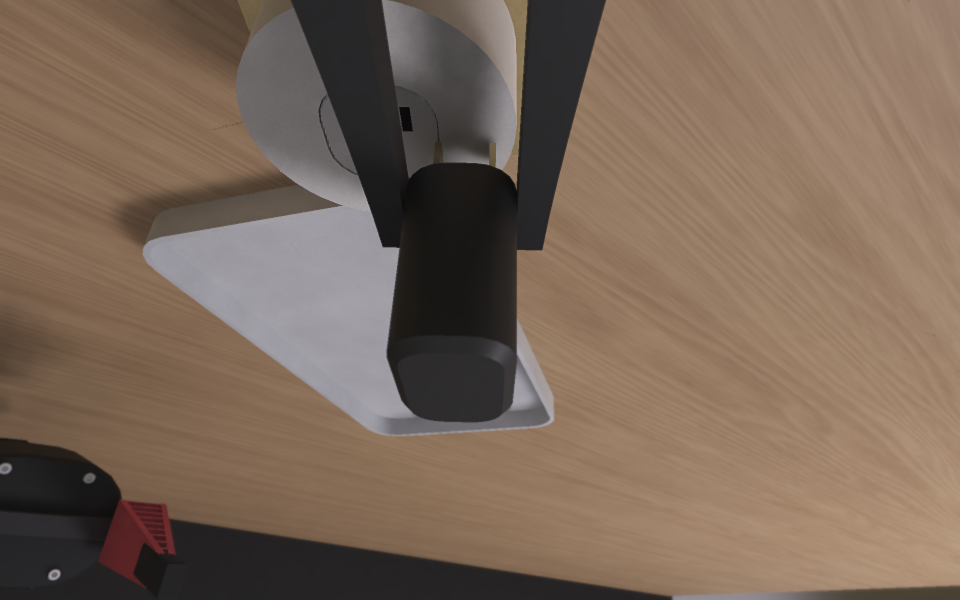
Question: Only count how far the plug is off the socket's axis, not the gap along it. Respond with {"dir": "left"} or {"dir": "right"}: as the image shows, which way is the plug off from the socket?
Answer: {"dir": "right"}
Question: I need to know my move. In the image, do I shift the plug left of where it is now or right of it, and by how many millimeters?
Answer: Left of it, 21 mm
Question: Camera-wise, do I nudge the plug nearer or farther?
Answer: nearer
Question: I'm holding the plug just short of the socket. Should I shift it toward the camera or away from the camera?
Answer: I should shift it toward the camera.
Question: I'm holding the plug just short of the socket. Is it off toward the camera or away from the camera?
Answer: It's off away from the camera.
